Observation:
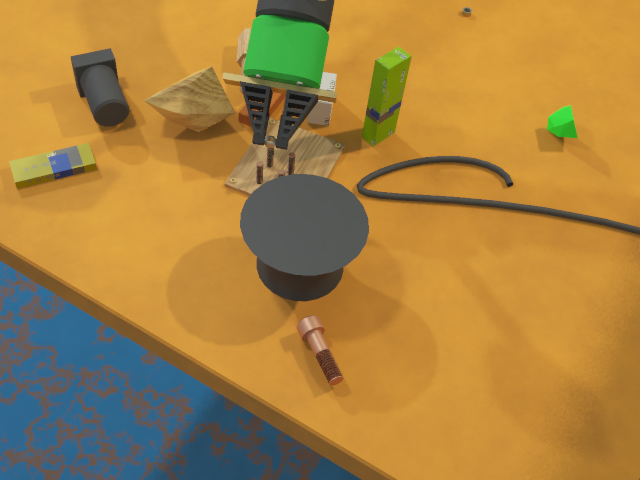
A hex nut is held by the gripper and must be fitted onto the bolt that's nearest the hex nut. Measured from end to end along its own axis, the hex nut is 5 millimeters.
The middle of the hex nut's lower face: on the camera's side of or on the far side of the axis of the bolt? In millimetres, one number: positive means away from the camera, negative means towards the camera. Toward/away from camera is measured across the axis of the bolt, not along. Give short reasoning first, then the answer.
Leading end at (269, 143), bolt at (270, 146)
Gap along the axis ≈ 3.8 mm
Pushed straight on, it lands at (269, 147)
Its miss has a component of 0.3 px towards the camera
Scale that way ≈ 0.86 px/mm
Offset = 0.3 / 0.86 = 0.3 mm
Answer: -0.3
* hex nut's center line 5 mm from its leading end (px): (270, 139)
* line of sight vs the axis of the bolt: 44°
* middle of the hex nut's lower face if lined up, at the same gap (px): (270, 143)
